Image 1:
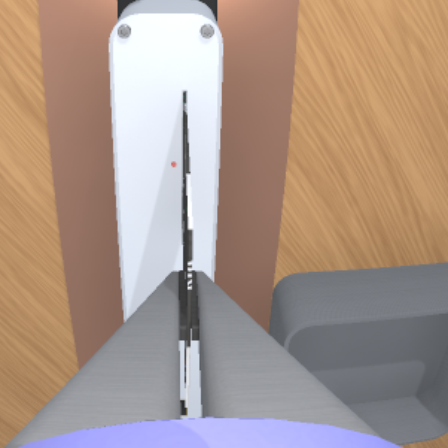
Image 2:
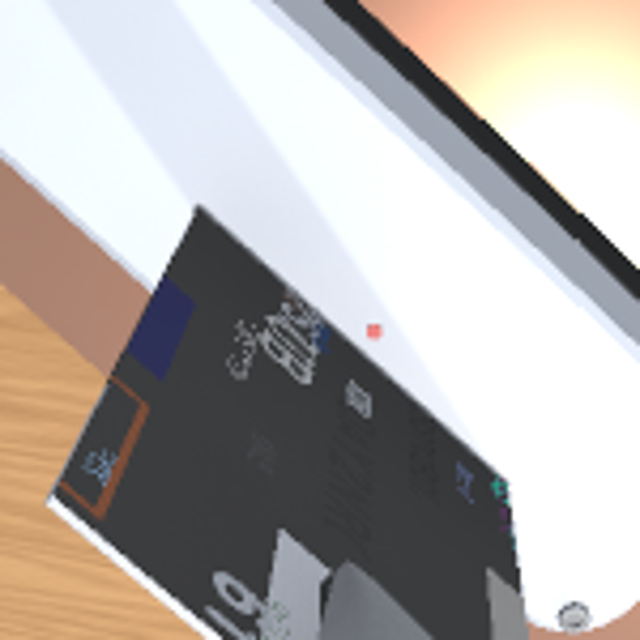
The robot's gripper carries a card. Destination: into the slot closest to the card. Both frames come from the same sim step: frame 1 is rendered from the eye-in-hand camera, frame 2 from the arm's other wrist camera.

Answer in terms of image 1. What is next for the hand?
It's lined up and straight, so push it straight in.
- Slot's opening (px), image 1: (184,164)
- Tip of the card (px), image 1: (184,163)
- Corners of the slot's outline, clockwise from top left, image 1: (182,94), (186,94), (185,226), (181,226)
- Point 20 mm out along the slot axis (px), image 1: (185,190)
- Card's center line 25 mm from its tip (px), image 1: (185,198)
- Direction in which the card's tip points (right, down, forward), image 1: [0.00, -0.41, 0.91]
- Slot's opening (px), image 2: (354,351)
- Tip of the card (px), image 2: (355,352)
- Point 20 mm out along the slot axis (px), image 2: (348,408)
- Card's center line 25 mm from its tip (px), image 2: (348,426)
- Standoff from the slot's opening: 0.2 mm
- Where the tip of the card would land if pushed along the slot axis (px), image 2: (355,352)
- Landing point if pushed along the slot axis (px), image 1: (184,163)
